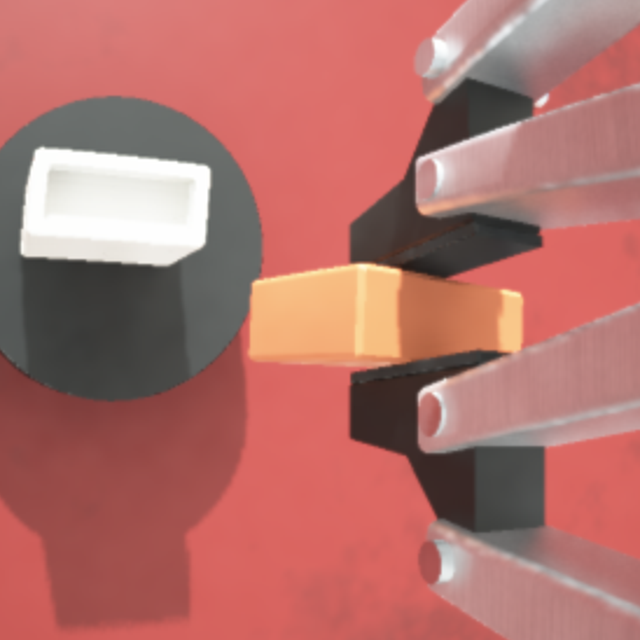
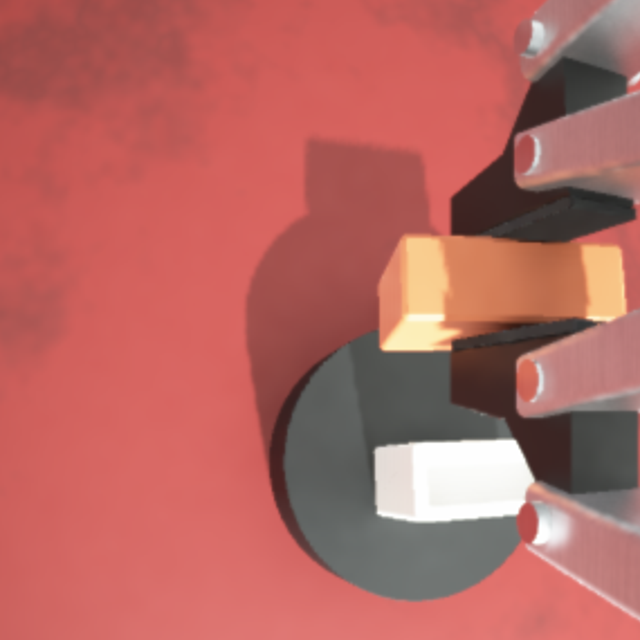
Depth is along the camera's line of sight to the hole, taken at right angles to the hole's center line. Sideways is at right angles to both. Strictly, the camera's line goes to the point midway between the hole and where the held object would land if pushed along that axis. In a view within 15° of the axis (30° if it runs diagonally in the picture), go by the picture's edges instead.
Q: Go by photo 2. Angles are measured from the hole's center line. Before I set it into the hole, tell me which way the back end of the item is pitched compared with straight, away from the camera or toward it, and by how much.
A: Toward the camera by 11.5°
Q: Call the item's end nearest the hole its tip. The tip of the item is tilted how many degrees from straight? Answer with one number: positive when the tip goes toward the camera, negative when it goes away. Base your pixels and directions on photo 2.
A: -11.5°
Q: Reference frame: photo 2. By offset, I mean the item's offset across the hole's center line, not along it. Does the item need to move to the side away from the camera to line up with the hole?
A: Yes
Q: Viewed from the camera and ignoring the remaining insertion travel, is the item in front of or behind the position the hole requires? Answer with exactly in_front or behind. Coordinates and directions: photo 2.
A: in_front
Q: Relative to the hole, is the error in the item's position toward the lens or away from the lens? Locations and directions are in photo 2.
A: Toward the lens
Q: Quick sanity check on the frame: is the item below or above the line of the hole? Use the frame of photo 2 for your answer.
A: Above
